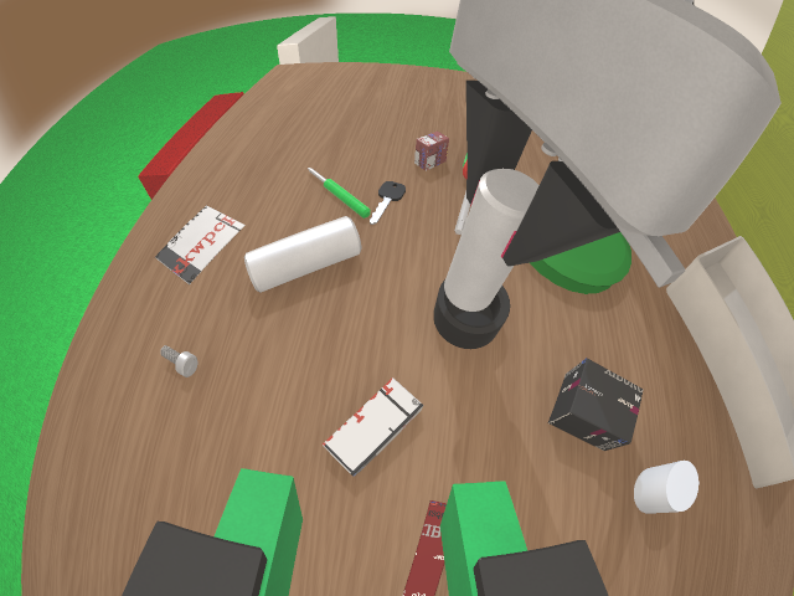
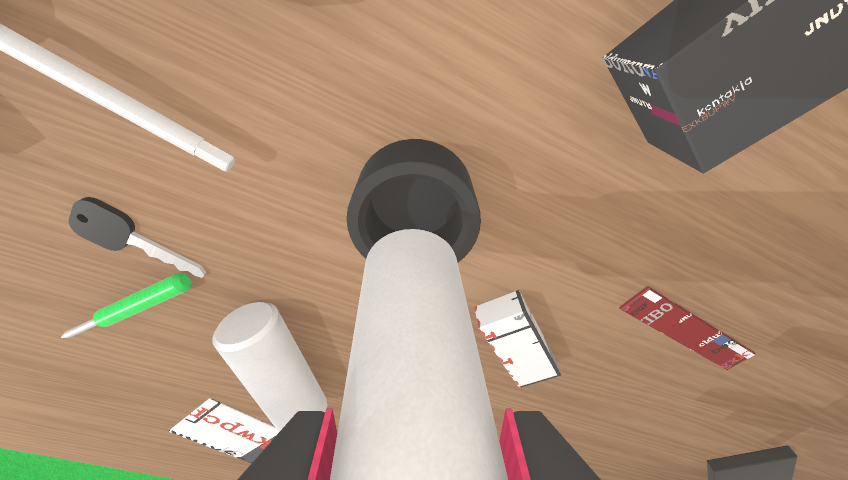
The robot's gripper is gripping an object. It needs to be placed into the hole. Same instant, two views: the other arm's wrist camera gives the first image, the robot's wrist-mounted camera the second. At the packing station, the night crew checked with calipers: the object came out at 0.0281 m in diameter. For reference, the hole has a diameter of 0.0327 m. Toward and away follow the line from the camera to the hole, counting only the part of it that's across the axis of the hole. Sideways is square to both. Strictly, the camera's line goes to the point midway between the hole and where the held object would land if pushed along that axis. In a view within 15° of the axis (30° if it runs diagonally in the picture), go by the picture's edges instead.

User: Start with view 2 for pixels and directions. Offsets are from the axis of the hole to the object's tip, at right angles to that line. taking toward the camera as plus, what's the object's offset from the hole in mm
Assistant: -6.8 mm

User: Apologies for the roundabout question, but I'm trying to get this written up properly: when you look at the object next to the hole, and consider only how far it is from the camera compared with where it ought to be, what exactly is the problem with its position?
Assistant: It's too far from the camera

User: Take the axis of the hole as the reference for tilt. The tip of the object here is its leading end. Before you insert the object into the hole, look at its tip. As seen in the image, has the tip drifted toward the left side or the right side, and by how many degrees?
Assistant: The left side, 3 degrees

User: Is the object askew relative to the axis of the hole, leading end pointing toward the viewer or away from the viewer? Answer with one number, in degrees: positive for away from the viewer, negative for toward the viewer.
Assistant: 2

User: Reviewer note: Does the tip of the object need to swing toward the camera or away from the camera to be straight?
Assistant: The tip needs to swing 2° toward the camera.
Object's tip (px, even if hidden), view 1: (468, 290)
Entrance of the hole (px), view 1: (474, 299)
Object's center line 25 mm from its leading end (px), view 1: (481, 264)
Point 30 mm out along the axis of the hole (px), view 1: (487, 269)
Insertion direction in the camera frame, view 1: [-0.03, 0.52, 0.85]
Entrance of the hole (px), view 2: (413, 226)
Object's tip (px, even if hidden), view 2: (411, 264)
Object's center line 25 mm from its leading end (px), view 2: (413, 325)
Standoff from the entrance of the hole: 11.9 mm
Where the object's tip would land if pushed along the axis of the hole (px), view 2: (412, 243)
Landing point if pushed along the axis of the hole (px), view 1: (464, 301)

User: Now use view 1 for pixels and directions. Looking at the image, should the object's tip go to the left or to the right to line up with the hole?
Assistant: Right

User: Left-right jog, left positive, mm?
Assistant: -5.4 mm

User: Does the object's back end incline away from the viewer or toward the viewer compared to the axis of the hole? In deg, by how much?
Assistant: 1 degree toward
